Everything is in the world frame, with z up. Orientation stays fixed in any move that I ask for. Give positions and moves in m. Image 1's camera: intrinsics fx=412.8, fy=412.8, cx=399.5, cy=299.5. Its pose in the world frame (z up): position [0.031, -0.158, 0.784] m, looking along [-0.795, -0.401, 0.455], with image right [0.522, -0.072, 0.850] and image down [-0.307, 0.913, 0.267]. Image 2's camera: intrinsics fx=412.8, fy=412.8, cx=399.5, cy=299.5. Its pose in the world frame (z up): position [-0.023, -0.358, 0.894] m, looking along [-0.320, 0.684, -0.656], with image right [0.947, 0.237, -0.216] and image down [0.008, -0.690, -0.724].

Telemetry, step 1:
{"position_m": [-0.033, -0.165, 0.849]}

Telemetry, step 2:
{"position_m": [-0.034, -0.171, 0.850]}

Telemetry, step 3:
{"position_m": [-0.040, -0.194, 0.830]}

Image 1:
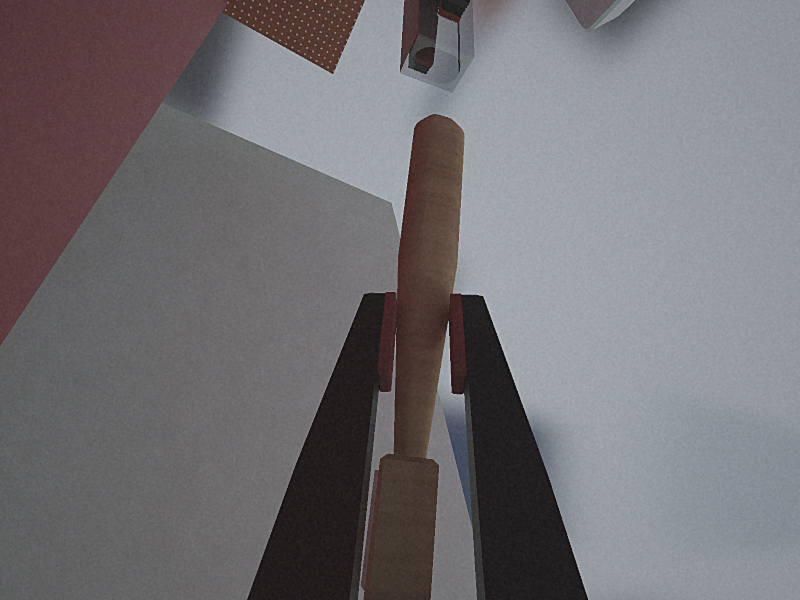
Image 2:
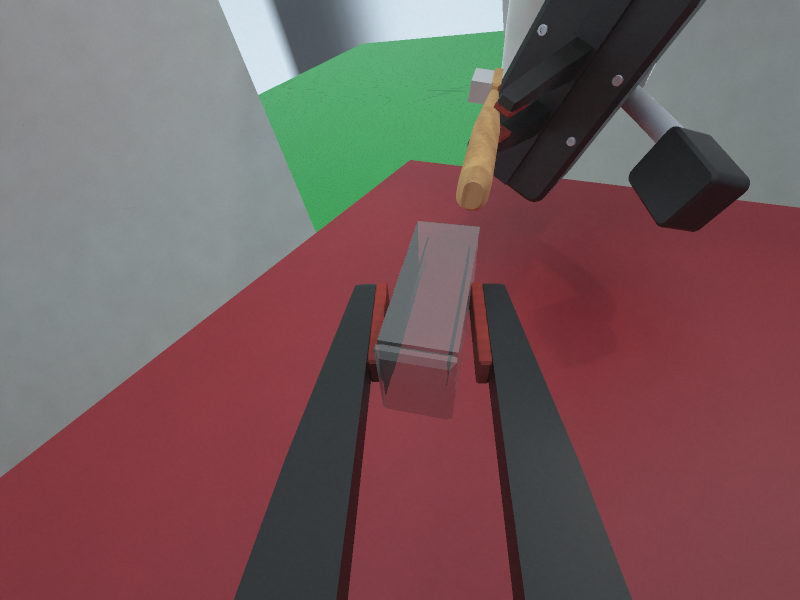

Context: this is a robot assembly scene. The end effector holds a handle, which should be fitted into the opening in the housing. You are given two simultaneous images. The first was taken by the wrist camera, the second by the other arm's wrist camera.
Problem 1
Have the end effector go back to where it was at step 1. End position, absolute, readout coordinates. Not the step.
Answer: [-0.033, -0.165, 0.849]
